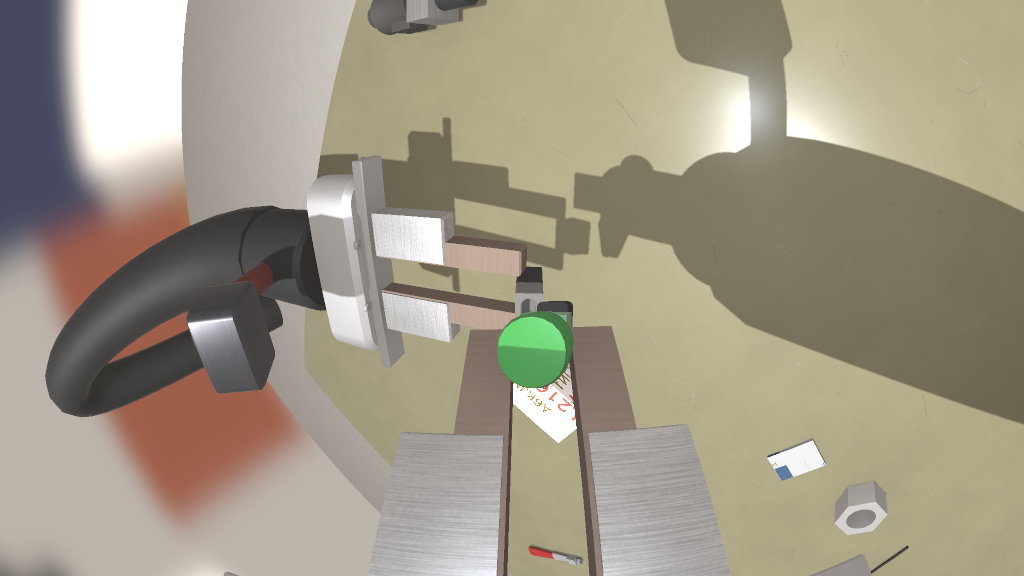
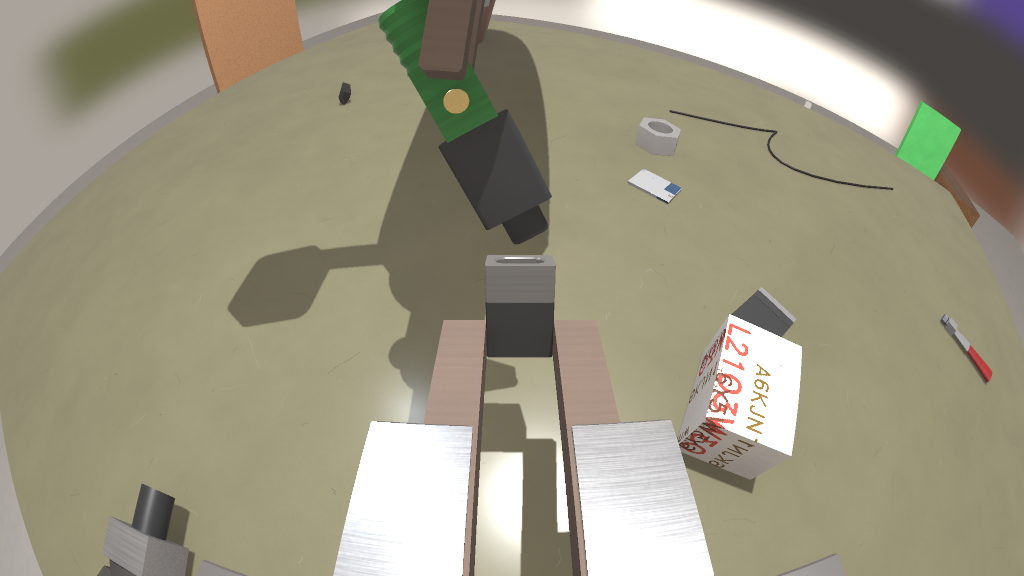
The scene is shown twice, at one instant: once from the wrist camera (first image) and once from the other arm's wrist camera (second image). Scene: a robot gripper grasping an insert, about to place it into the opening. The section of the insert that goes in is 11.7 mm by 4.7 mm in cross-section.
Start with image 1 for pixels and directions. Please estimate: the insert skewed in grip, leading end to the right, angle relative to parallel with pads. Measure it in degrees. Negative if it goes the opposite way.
9

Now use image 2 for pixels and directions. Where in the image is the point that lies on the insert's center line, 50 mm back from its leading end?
[446, 80]

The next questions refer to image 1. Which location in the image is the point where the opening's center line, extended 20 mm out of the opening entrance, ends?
[528, 341]

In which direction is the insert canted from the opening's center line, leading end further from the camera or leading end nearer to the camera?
further

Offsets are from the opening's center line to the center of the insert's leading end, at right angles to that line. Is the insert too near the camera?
No

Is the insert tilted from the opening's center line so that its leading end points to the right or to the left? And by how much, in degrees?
right, 8°

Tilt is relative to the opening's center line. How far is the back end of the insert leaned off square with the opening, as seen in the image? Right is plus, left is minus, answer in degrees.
-8°

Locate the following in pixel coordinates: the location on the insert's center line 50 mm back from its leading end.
[545, 340]

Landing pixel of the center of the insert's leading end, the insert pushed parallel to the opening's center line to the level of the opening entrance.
[561, 321]

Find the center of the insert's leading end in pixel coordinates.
[561, 327]

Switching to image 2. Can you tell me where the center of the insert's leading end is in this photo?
[531, 235]

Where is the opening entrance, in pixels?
[520, 260]

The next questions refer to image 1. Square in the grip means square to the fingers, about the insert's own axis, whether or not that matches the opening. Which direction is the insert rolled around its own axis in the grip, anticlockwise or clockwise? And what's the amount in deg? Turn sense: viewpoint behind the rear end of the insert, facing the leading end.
clockwise, 3°

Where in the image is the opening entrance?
[528, 313]

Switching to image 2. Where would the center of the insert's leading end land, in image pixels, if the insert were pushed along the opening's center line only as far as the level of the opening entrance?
[531, 248]

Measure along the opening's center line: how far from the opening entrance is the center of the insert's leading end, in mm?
4.1 mm

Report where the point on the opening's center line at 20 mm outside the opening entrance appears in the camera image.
[520, 183]

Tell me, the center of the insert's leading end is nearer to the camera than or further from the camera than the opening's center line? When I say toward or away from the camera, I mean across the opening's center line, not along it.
further

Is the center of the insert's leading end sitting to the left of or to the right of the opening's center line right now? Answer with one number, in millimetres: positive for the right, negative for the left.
3.0

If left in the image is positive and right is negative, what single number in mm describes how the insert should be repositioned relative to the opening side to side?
+3.0 mm
